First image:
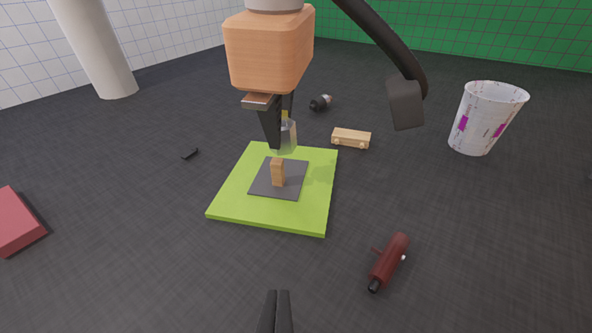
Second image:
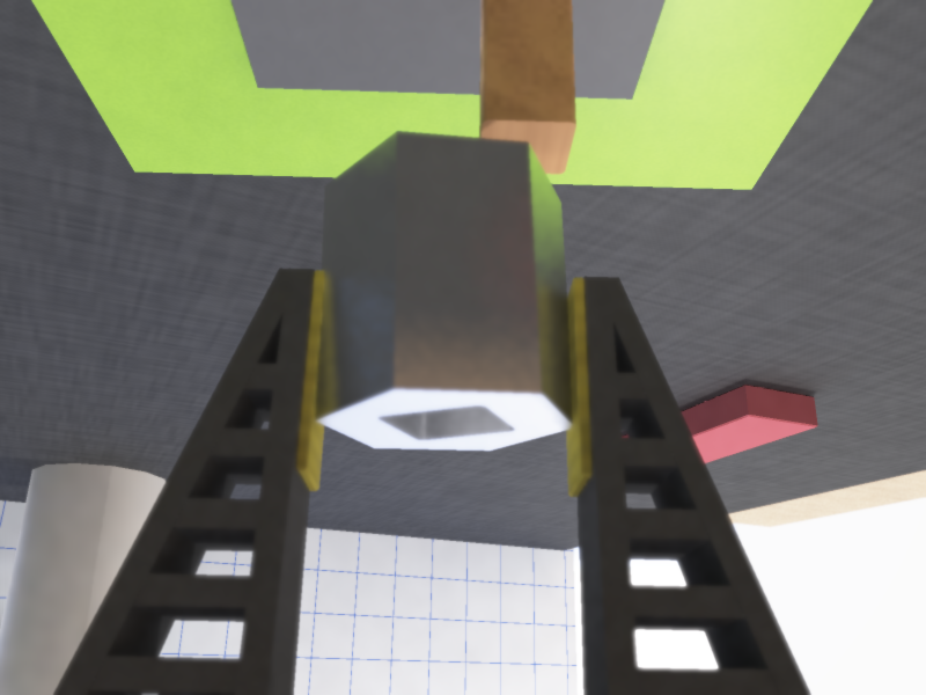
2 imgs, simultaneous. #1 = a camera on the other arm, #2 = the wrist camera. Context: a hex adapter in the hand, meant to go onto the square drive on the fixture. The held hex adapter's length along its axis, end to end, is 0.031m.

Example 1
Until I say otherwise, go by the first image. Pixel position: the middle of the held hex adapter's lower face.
(283, 147)

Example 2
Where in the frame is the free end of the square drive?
(276, 160)

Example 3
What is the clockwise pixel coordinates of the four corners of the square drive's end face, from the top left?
(272, 156), (283, 158), (280, 165), (269, 163)

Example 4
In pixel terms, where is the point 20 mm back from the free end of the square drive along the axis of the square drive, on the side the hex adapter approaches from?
(275, 146)

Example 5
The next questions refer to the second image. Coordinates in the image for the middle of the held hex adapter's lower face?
(445, 192)

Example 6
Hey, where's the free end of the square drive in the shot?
(525, 148)

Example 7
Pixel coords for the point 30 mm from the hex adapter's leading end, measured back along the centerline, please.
(448, 416)

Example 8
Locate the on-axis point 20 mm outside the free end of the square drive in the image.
(526, 276)

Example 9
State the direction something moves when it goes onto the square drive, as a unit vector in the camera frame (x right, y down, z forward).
[0.02, -0.93, 0.36]

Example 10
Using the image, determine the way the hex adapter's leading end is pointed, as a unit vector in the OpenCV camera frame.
[-0.02, -0.94, 0.33]

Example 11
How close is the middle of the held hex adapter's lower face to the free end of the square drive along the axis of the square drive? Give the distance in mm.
10.8 mm

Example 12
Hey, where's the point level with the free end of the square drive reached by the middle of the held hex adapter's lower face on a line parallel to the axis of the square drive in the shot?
(447, 123)

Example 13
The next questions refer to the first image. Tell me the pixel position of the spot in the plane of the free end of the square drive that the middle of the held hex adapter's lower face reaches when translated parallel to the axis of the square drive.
(283, 155)

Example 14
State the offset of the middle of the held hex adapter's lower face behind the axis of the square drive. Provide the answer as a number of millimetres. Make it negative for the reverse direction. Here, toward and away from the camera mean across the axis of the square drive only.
+8.7

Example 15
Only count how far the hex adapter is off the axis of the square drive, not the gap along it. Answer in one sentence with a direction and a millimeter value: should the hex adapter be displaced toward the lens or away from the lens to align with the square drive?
It should be displaced 8.7 mm toward the lens.

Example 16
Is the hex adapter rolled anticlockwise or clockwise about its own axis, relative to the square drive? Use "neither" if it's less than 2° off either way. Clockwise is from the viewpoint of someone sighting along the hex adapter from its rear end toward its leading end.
Anticlockwise

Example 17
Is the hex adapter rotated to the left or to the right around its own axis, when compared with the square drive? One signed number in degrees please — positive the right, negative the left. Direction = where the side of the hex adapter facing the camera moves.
+22

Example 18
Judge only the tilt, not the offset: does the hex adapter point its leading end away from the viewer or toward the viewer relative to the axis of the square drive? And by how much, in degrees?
Away, 1°

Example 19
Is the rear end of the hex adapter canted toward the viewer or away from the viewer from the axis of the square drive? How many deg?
Toward, 1°

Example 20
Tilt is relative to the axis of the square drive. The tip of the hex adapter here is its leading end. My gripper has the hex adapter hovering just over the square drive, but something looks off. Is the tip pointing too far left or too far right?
Too far right.

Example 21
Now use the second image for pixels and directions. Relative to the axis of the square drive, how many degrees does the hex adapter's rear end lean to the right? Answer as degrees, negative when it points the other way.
+2

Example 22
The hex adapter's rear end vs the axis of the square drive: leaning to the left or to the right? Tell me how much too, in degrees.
Right, 2°
